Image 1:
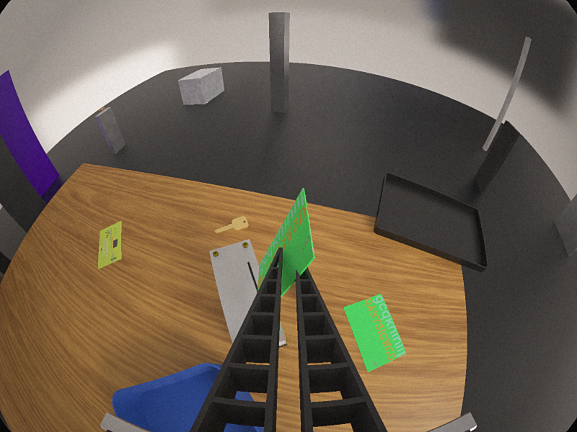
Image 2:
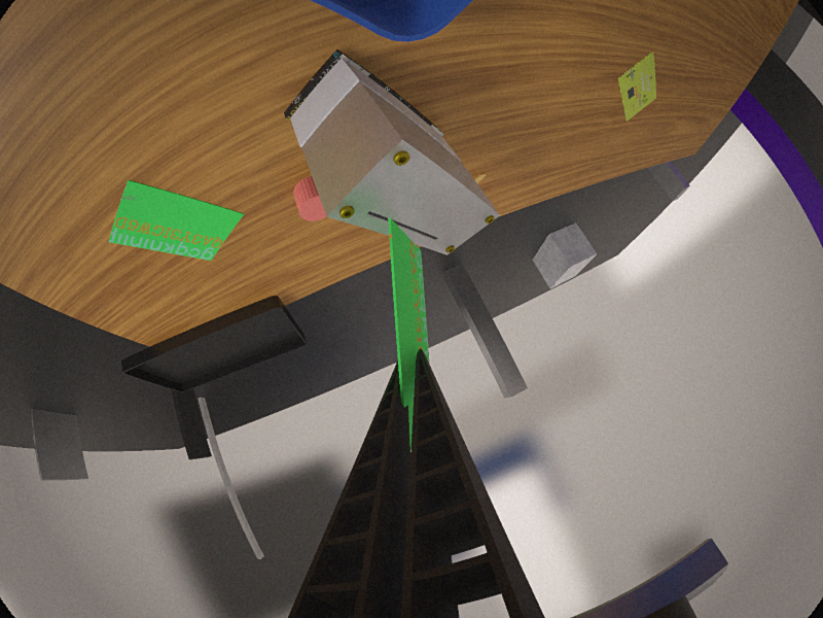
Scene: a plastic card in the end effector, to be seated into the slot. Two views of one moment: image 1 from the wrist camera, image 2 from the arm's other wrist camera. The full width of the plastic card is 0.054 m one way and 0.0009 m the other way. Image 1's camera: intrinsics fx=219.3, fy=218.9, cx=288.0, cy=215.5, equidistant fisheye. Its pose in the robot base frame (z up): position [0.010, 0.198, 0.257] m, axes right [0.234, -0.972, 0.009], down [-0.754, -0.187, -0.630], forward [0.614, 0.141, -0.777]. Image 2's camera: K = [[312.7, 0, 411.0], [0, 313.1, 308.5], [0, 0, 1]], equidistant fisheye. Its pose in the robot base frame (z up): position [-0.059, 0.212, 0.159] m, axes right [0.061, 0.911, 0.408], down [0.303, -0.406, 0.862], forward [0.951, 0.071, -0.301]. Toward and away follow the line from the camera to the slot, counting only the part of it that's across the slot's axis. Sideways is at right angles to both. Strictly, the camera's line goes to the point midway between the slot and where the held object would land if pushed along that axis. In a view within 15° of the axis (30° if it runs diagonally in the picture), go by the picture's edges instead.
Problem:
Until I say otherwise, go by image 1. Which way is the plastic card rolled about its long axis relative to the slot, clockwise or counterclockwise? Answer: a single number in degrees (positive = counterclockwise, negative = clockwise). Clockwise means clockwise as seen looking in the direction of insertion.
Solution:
-21
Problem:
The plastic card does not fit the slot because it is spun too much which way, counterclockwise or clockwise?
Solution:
clockwise
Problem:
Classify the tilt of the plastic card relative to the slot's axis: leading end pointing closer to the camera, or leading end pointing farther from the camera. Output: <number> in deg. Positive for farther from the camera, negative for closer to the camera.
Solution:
-1
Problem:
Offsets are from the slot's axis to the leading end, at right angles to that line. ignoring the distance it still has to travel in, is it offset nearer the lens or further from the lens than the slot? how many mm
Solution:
nearer the lens, 5 mm
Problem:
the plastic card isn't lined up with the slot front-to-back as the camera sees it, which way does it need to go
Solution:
back, away from the camera
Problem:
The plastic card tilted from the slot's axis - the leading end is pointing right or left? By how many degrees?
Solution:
25° left
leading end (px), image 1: (258, 292)
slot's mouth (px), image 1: (257, 289)
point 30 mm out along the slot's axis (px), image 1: (252, 274)
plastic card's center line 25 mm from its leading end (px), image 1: (268, 276)
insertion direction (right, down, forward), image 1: [-0.01, 0.63, 0.78]
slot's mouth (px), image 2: (408, 228)
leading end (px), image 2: (407, 236)
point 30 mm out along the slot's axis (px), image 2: (436, 281)
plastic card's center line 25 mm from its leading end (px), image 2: (411, 292)
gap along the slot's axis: 0.007 m
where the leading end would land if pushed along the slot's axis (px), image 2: (401, 225)
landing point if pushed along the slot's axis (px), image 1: (259, 294)
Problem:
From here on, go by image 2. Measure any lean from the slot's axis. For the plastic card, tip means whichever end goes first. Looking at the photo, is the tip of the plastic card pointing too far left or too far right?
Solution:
It's pointing too far right.
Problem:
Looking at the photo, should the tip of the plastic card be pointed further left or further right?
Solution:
It should be pointed further left.
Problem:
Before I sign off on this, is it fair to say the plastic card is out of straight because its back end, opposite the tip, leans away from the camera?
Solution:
Yes
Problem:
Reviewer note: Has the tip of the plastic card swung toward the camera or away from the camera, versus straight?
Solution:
The tip has swung 12° toward the camera.
